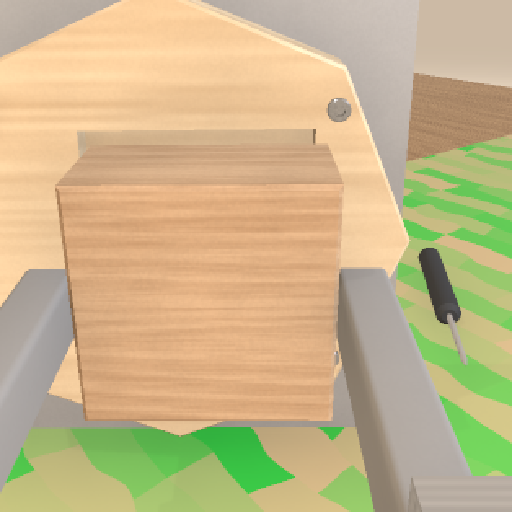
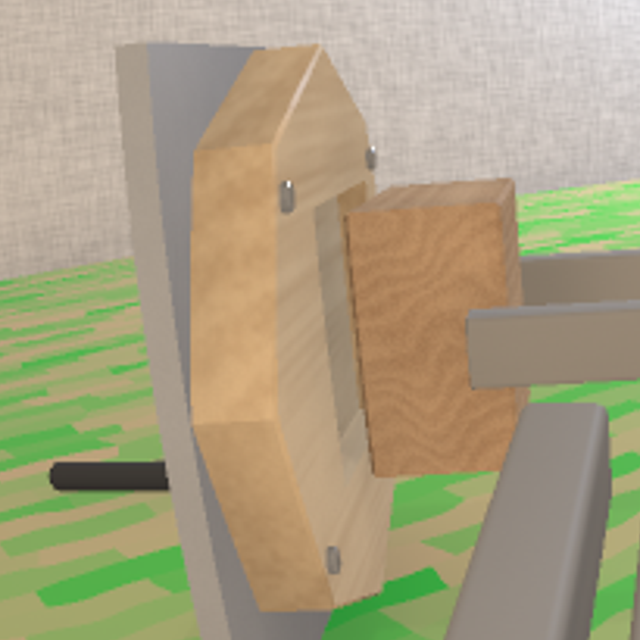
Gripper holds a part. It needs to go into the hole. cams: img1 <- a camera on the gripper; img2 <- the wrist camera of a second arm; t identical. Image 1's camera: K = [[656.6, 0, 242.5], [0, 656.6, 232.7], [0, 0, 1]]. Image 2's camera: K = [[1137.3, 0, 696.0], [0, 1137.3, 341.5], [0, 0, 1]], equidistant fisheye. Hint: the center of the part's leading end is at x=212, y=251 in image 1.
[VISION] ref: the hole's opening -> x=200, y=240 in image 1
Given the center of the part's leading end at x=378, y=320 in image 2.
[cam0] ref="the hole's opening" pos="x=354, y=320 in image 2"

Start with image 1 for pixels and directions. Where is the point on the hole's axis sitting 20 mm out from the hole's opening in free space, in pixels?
x=194, y=274
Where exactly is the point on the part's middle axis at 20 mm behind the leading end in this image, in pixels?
x=207, y=287
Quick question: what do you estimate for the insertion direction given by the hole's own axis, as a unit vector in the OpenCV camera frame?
[0.02, -0.38, 0.92]
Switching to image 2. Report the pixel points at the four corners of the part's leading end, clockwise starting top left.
x=343, y=217, x=386, y=190, x=406, y=401, x=371, y=472
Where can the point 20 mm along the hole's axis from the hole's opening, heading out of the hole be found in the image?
x=440, y=314
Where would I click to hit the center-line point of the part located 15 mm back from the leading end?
x=442, y=316
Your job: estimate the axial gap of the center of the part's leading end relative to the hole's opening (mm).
5
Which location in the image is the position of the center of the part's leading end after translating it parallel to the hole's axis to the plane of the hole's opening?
x=357, y=321
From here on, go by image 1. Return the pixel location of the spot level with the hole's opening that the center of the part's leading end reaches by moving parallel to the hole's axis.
x=213, y=243
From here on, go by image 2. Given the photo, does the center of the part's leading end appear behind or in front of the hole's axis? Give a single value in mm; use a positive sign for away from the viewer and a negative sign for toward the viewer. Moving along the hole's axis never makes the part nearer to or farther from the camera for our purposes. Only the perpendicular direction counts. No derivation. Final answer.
3
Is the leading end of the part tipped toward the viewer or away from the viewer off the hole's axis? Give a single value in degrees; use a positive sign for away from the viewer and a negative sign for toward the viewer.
0
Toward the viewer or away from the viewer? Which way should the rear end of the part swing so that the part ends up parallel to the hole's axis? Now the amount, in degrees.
0°
